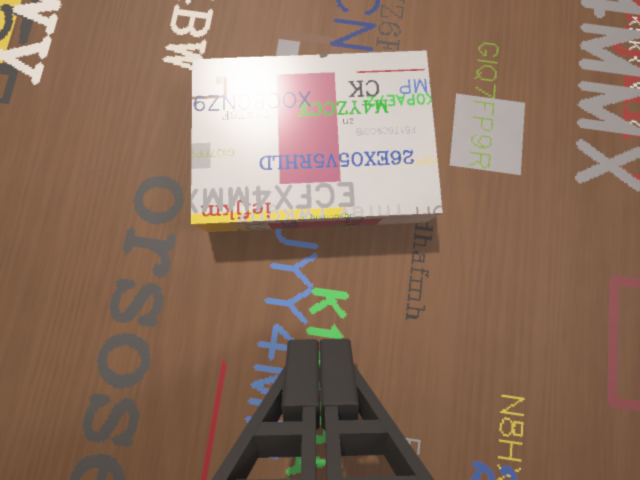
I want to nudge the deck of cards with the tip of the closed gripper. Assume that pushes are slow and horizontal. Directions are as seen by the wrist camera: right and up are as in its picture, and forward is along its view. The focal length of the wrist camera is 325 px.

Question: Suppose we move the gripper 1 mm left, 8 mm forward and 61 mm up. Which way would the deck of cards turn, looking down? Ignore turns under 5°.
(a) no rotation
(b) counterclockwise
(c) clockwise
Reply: a

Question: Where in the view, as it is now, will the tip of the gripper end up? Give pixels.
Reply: (317, 172)

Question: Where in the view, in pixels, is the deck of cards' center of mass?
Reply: (313, 144)
